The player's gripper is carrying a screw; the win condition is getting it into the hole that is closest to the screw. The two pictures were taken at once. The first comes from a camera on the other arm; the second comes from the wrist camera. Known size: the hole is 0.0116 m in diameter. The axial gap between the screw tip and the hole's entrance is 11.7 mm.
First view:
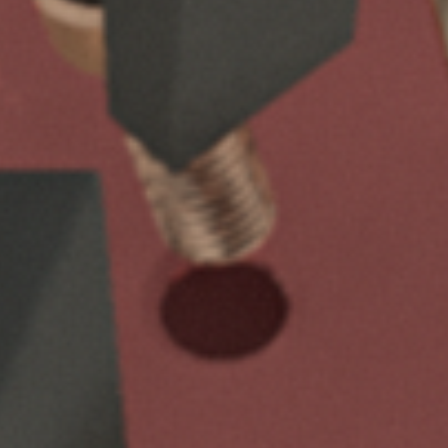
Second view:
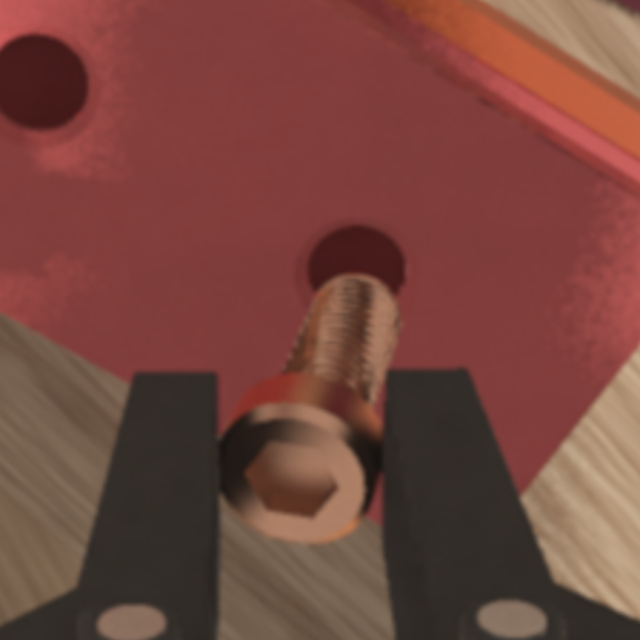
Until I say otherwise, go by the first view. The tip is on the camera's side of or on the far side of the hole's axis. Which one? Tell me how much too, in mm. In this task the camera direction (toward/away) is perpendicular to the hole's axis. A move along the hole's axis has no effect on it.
far side, 0.3 mm
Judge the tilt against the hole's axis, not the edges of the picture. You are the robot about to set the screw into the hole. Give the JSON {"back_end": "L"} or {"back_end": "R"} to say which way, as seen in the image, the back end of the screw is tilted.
{"back_end": "L"}
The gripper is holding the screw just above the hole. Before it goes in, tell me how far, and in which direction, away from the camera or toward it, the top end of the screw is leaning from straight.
6 degrees, away from the camera
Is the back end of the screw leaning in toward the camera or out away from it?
away
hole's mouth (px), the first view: [223, 298]
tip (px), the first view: [220, 222]
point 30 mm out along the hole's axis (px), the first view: [209, 99]
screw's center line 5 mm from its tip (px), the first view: [207, 185]
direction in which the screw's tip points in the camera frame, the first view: [0.11, 0.65, 0.75]
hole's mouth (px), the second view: [356, 275]
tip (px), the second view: [358, 312]
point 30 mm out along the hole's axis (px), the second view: [361, 387]
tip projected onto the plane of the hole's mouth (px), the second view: [356, 273]
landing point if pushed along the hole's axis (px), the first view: [226, 295]
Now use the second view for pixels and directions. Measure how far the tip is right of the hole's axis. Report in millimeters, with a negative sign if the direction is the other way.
0.0
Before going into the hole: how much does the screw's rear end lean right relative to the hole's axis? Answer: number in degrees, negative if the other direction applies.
-11
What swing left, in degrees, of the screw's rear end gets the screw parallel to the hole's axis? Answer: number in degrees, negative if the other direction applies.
-11
